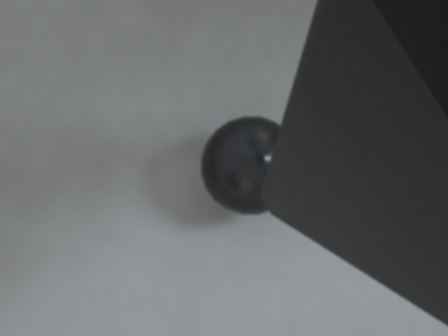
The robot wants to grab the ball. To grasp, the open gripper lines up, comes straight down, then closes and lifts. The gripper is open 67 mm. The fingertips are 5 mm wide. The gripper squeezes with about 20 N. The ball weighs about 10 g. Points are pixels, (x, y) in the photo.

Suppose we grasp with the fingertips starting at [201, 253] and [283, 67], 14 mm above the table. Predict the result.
It's held firmly, and lifts cleanly.
